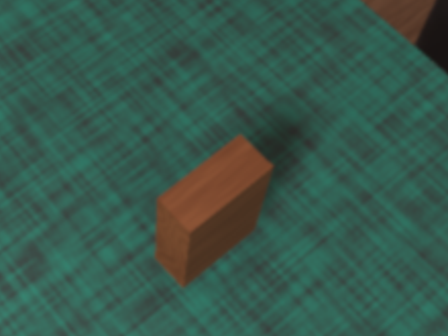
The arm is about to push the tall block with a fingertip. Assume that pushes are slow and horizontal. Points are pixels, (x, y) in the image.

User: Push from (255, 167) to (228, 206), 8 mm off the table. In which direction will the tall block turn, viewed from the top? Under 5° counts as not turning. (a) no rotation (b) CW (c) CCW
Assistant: a
